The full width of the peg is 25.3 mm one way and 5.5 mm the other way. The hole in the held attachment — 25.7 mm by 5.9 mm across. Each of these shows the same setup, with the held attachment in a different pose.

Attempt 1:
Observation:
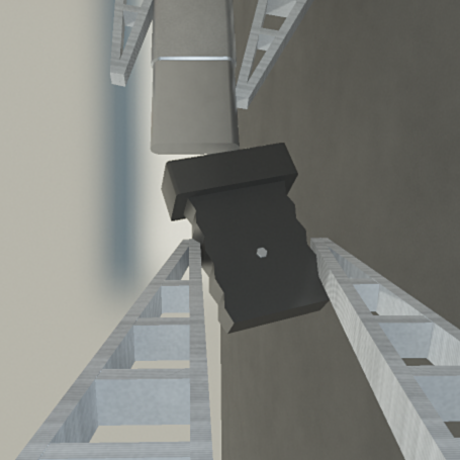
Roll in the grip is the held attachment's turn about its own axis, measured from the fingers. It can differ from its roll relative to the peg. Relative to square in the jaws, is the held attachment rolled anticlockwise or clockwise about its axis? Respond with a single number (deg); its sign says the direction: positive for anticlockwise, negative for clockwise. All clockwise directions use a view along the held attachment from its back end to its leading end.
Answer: -8

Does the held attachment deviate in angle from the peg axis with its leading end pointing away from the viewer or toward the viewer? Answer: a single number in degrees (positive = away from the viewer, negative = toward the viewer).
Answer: -2

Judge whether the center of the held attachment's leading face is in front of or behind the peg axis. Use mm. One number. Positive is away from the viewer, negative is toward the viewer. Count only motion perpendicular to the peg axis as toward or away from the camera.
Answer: -0.4

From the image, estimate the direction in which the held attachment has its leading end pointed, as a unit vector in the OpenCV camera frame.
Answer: [-0.29, -0.84, 0.45]

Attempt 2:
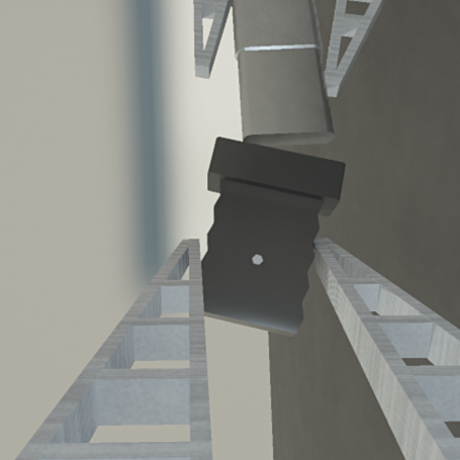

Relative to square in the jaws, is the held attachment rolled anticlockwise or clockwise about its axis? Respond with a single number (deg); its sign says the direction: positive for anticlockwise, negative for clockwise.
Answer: +1

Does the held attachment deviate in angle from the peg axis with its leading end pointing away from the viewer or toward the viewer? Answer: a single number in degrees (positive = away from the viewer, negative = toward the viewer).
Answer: -9

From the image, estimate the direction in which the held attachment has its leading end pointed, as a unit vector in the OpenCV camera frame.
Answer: [0.23, -0.92, 0.30]

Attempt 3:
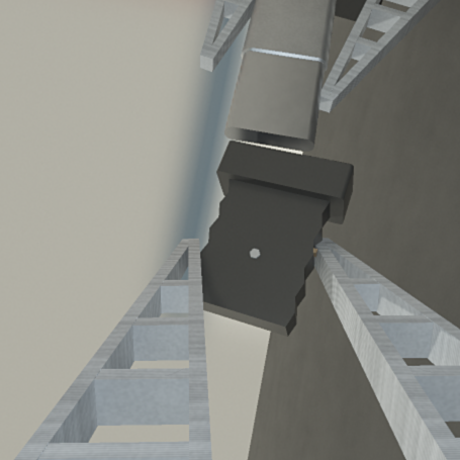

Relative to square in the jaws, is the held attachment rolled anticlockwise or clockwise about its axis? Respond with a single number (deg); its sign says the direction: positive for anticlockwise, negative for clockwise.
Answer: +13

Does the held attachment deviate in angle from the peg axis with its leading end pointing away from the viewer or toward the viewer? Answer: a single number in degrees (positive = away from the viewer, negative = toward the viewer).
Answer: -8

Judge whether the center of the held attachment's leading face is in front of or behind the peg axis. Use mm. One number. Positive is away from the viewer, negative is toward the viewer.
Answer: +1.9

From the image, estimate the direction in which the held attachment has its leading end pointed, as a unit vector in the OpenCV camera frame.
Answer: [0.36, -0.85, 0.39]

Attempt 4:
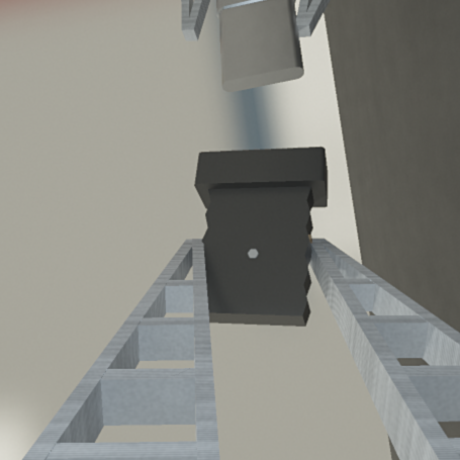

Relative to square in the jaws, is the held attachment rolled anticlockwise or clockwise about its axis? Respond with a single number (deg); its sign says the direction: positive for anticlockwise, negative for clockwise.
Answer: +15

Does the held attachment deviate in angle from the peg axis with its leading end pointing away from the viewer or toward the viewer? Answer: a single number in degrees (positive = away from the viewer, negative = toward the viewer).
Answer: -1

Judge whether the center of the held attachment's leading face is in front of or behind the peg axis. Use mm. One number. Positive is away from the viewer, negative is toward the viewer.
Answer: -1.0

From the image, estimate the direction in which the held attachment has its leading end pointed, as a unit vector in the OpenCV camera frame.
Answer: [0.12, -0.88, 0.47]

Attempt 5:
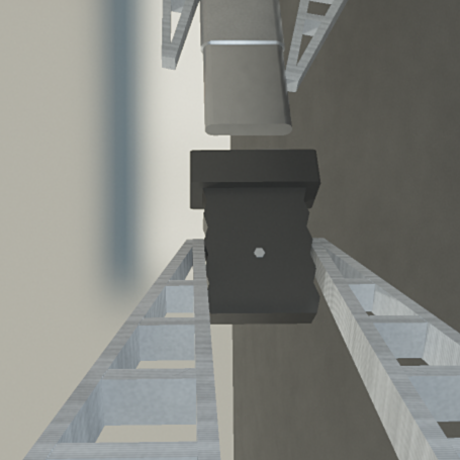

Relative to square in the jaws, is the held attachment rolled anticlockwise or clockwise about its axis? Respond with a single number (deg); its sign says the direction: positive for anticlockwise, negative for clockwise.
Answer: 0

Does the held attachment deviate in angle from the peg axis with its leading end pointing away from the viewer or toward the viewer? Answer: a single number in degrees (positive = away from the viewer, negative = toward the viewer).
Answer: 0

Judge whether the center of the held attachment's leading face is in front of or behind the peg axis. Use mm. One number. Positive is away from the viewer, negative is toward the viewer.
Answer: 0.0

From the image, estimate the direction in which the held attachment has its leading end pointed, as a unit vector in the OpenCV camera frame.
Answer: [-0.01, -0.87, 0.50]

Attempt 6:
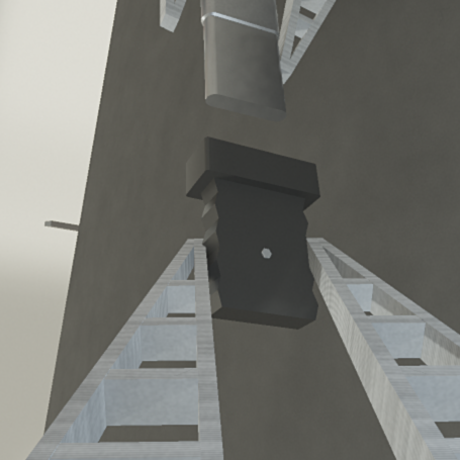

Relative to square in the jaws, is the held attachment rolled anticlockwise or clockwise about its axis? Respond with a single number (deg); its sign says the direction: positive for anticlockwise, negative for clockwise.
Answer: -23

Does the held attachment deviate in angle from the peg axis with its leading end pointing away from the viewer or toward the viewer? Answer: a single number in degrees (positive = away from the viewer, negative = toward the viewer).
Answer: 0

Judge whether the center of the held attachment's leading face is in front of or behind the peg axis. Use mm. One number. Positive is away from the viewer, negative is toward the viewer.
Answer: +2.8

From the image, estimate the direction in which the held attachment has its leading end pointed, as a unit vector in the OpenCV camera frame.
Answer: [-0.01, -0.87, 0.50]

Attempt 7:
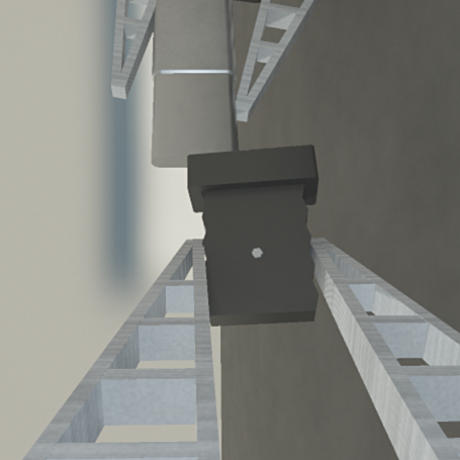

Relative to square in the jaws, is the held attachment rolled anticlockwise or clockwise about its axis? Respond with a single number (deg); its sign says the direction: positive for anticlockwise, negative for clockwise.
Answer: +7

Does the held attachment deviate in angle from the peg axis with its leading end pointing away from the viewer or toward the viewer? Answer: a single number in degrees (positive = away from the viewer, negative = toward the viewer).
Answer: 0

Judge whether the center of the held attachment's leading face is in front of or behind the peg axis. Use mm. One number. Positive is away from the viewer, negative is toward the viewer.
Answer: -2.2

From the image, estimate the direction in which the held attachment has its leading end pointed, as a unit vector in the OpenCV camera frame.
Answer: [-0.01, -0.87, 0.50]

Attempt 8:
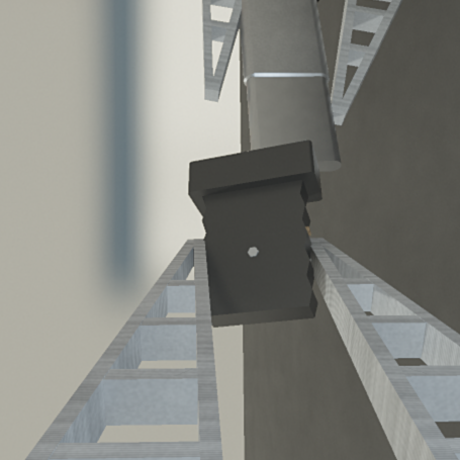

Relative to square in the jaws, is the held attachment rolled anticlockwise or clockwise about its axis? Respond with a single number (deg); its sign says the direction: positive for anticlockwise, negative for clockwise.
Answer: +19

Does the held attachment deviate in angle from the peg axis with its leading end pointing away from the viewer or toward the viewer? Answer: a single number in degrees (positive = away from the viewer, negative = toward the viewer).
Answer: +2

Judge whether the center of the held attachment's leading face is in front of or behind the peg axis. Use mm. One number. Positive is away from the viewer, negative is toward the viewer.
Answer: -4.1

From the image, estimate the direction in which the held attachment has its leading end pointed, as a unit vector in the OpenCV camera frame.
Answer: [0.02, -0.85, 0.53]
